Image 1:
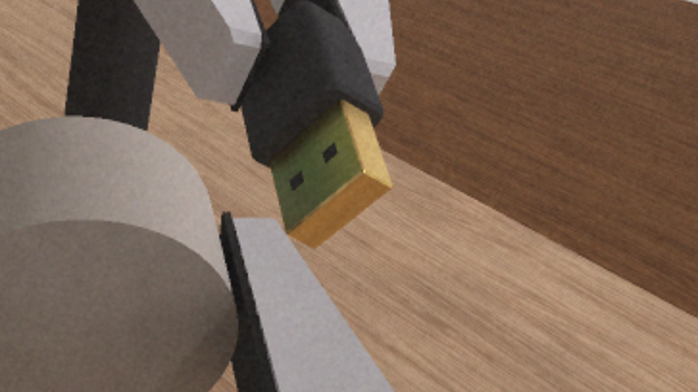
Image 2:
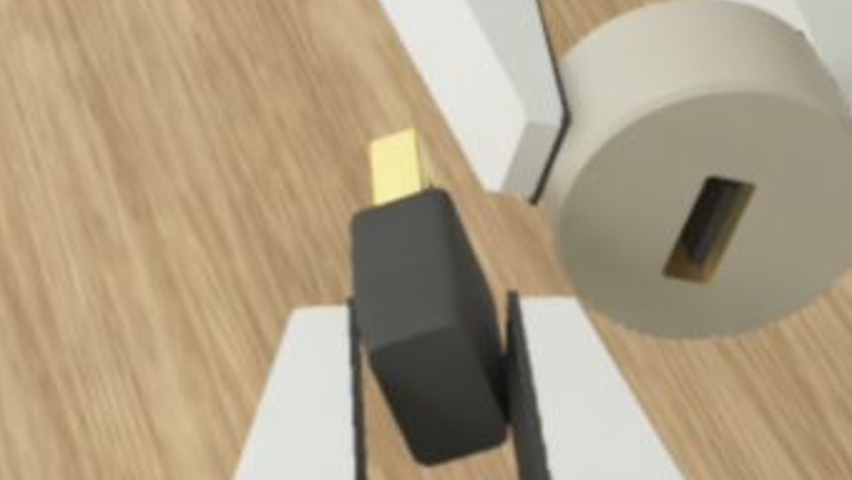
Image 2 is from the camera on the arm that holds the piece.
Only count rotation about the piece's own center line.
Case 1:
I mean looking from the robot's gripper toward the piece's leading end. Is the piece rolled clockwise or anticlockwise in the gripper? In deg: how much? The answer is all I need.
anticlockwise, 19 deg

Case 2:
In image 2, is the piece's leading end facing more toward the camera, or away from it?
away
